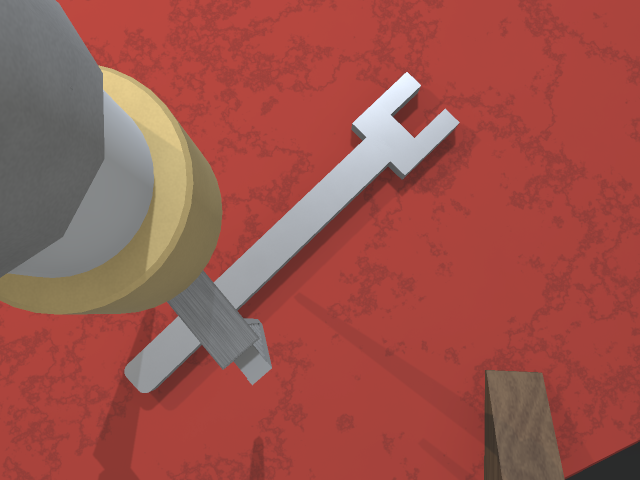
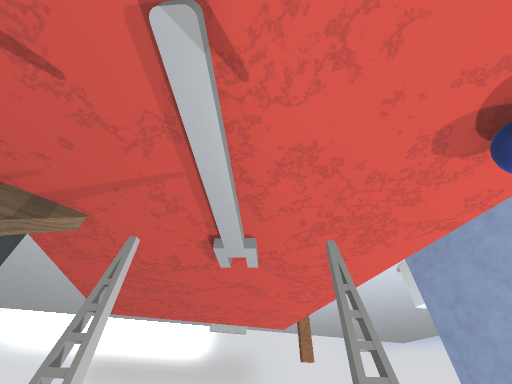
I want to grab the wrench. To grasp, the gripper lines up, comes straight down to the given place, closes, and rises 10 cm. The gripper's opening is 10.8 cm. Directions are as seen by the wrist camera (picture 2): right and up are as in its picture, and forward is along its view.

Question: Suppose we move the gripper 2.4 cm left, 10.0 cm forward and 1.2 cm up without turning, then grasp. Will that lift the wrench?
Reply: Yes

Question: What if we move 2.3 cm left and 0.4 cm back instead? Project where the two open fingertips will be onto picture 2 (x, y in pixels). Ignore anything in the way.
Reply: (92, 240) and (286, 244)

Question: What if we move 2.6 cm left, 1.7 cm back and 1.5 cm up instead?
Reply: (68, 216) and (285, 220)
